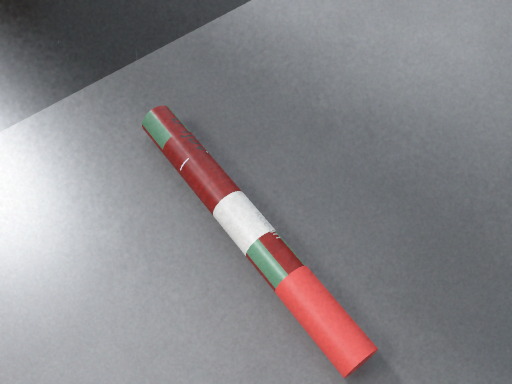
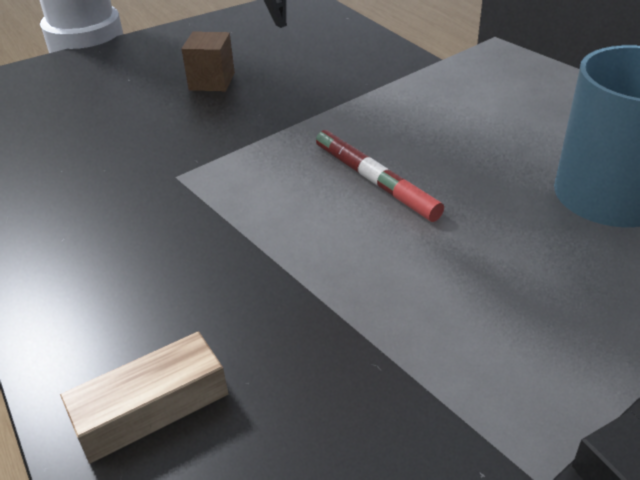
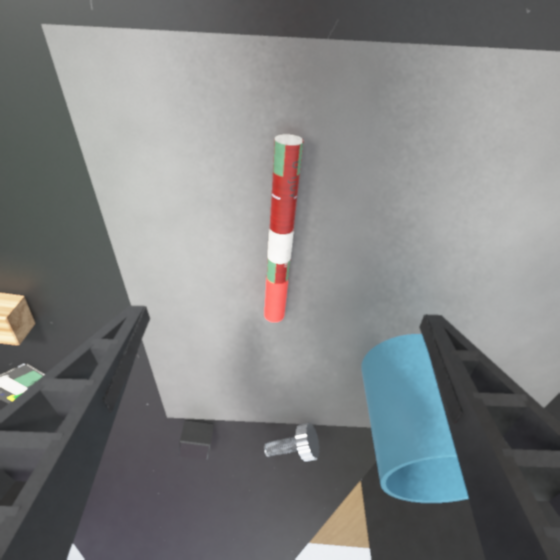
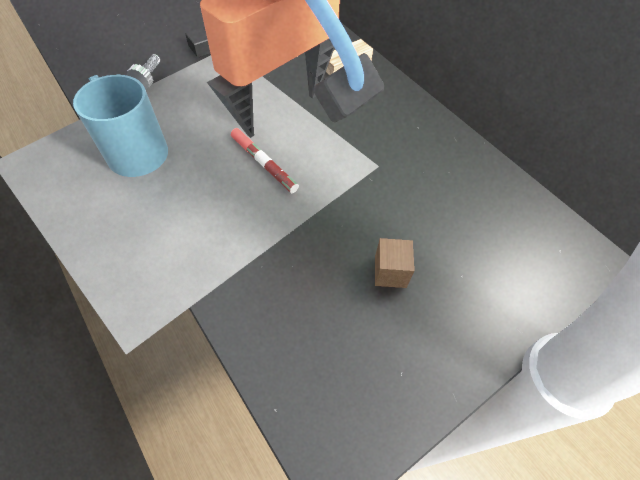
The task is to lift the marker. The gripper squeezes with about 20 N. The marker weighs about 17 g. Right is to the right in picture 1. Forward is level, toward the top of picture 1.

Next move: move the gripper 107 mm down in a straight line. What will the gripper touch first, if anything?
Nothing
